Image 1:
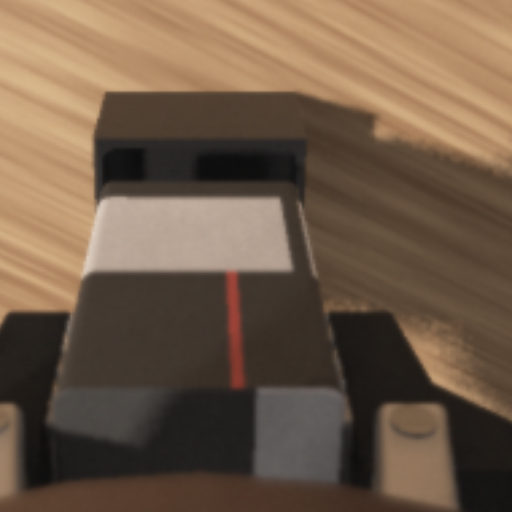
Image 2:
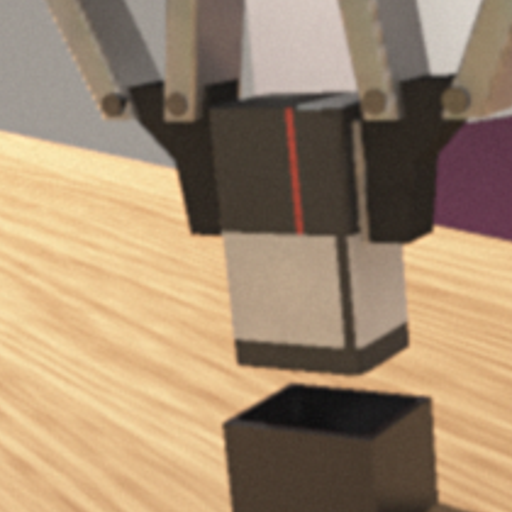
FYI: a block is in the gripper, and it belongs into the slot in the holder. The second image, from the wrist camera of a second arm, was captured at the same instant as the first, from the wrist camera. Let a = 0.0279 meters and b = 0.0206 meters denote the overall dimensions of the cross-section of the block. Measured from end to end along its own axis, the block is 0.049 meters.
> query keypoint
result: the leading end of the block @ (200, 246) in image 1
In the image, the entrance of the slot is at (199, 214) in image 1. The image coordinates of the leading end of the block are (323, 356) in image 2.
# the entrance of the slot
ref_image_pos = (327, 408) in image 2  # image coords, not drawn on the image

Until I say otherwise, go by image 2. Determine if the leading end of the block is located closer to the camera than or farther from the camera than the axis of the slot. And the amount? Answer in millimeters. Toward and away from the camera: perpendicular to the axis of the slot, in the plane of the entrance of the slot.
0 mm

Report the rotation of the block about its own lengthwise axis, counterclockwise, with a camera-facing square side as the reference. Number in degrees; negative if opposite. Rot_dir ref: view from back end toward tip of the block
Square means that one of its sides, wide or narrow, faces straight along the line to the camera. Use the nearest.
-32
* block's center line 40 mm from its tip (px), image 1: (199, 421)
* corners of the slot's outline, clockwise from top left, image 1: (101, 147), (298, 147), (292, 277), (106, 277)
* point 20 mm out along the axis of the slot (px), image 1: (199, 279)
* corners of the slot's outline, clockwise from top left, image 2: (231, 419), (292, 383), (422, 397), (367, 435)
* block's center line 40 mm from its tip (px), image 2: (305, 147)
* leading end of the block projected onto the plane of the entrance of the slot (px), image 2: (328, 408)
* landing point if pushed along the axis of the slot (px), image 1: (200, 214)

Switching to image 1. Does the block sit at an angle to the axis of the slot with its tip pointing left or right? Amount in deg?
0 degrees
